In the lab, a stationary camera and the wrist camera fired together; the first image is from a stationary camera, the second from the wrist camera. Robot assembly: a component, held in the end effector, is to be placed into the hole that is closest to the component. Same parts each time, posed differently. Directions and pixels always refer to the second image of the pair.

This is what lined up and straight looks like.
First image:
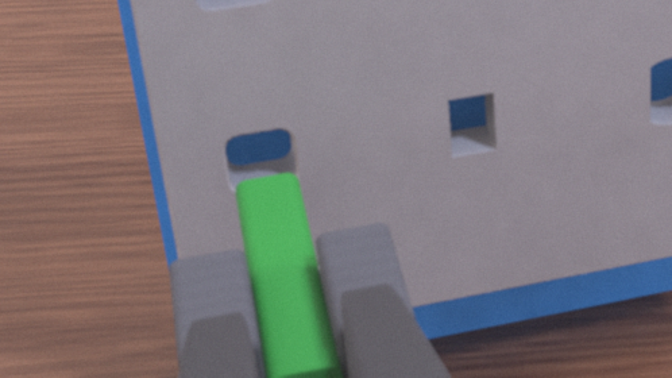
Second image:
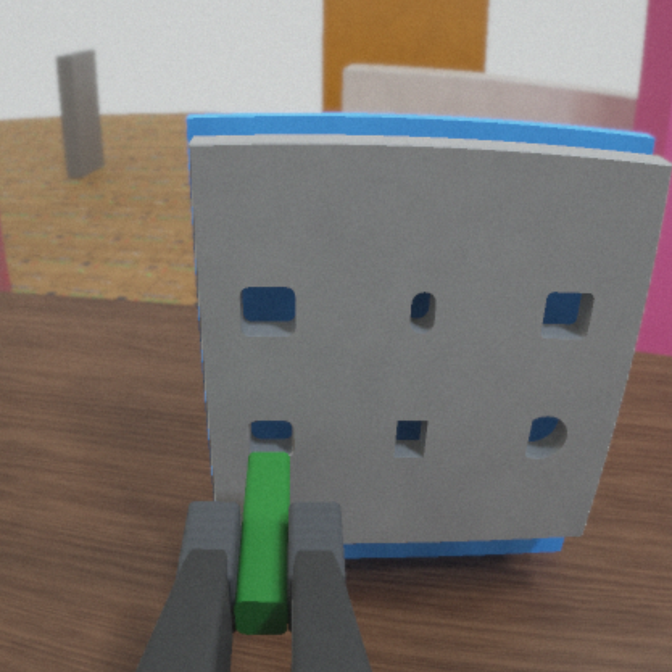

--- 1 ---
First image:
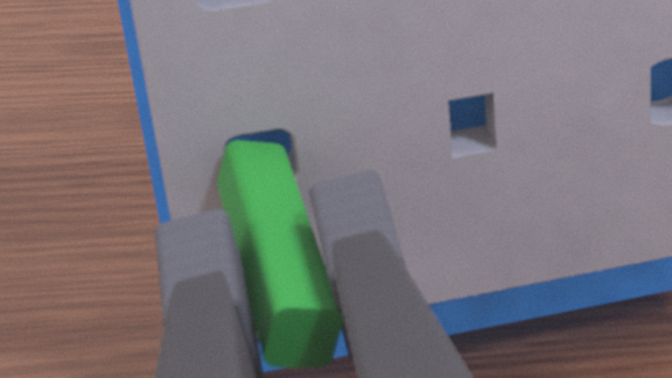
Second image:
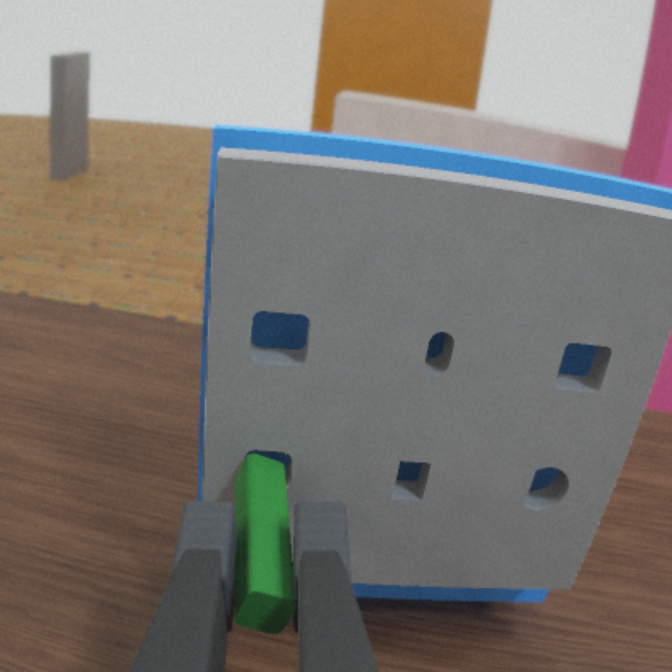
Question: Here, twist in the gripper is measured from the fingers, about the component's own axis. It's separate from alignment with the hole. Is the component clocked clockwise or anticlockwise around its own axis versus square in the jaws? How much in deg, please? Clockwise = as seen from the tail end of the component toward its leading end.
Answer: clockwise, 24°

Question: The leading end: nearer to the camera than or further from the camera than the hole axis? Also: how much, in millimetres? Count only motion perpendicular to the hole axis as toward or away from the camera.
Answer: 0.0 mm

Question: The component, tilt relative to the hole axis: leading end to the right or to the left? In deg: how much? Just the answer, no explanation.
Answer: left, 3°

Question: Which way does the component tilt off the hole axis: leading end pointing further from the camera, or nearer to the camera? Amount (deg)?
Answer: further, 2°
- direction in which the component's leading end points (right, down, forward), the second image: [-0.07, -0.47, 0.88]

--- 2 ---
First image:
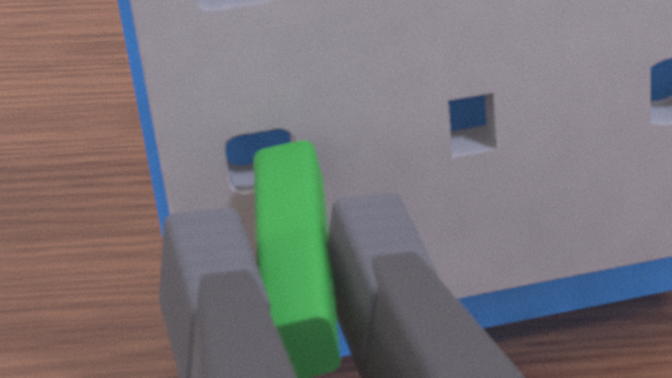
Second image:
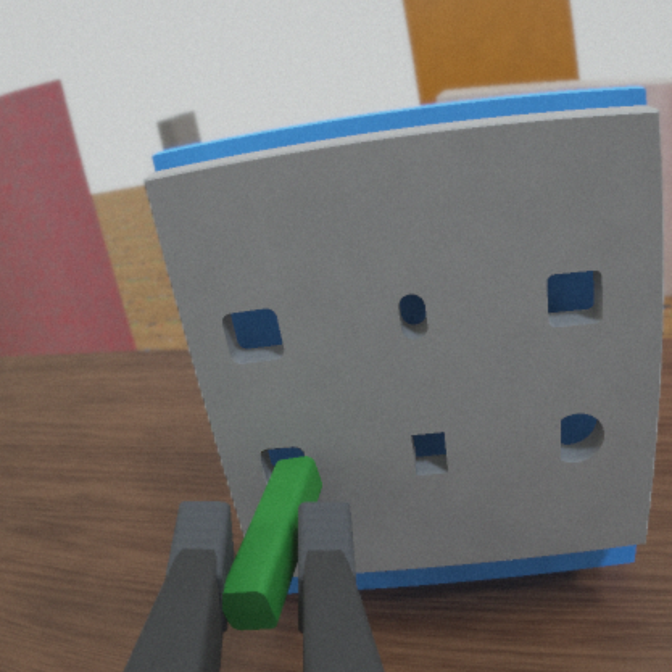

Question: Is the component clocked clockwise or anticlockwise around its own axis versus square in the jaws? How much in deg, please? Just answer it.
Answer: anticlockwise, 17°

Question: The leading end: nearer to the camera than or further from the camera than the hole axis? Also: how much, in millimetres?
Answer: nearer, 1.2 mm

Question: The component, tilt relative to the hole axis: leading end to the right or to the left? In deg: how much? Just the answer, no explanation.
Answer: right, 5°

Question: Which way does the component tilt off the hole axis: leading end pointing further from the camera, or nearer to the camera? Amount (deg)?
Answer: 0°
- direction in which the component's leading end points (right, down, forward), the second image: [0.21, -0.46, 0.86]
